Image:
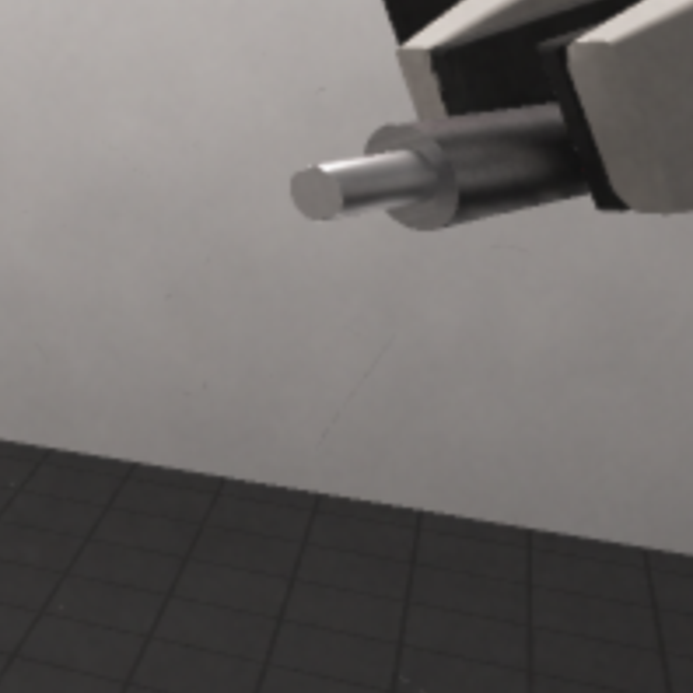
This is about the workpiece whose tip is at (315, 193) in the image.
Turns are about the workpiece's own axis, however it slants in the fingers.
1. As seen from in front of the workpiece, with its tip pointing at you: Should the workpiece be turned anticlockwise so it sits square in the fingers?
no
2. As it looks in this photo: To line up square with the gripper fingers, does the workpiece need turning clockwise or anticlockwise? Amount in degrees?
clockwise, 16°
